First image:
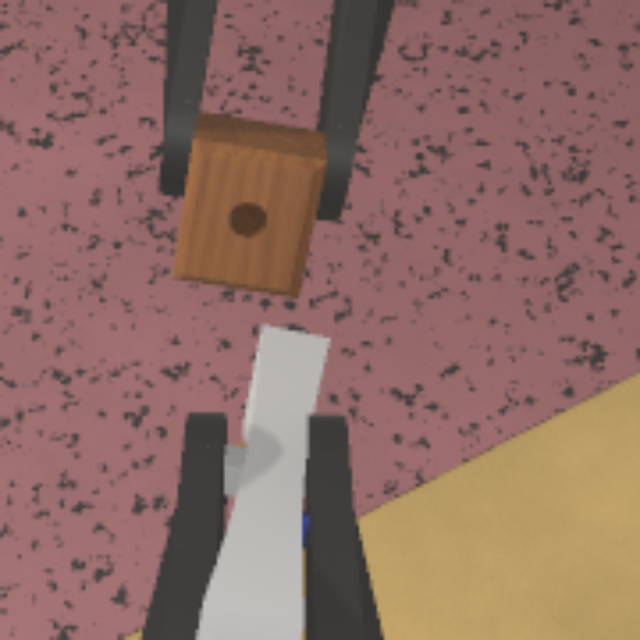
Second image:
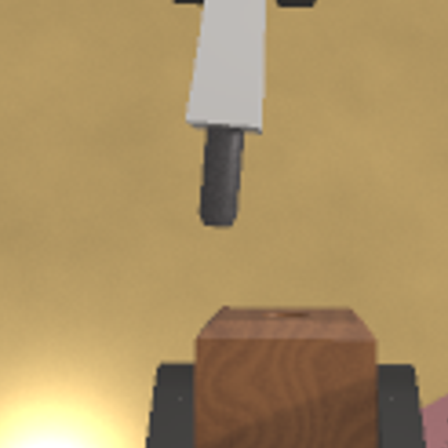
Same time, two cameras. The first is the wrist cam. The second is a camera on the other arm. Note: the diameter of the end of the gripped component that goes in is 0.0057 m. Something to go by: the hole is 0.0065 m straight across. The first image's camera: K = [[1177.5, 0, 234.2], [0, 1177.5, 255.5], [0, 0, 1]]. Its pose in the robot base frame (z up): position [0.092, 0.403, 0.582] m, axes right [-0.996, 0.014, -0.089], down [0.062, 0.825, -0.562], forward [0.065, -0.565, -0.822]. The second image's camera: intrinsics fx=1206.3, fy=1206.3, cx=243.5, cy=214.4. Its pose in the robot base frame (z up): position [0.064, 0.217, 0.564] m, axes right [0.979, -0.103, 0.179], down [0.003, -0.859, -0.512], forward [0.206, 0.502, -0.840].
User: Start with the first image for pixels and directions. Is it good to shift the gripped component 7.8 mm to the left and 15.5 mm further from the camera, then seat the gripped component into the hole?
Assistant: Not yet. That move goes the wrong way. Swing the gripped component's tail end 4.8° to the right, pivoting on its tip. Shift the gripped component 7.8 mm to the left and 15.5 mm nearer to the camera. Then slide it straight in.
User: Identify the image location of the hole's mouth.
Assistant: (248, 220)
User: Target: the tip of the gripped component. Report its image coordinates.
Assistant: (293, 334)
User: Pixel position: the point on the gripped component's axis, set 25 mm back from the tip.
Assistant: (281, 413)
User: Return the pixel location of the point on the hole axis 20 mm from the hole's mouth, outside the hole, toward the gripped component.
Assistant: (245, 271)
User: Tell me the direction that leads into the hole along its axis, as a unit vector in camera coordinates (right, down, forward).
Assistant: [0.03, -0.42, 0.91]
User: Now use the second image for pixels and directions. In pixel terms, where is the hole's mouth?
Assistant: (286, 314)
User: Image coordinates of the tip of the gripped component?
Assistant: (216, 226)
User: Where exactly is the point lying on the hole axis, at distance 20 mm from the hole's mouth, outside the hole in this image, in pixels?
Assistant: (286, 165)
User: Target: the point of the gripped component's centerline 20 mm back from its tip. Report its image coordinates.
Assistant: (229, 90)
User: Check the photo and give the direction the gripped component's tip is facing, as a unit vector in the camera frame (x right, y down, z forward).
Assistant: [-0.09, 1.00, 0.01]
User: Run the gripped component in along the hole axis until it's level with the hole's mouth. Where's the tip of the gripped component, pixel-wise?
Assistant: (216, 305)
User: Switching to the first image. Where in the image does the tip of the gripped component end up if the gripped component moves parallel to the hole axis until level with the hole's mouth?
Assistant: (292, 303)
